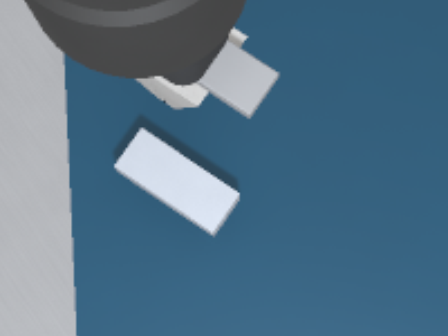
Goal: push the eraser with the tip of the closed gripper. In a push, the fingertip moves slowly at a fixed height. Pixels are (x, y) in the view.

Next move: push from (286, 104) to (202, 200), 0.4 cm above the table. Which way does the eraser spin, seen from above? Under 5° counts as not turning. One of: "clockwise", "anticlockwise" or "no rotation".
clockwise
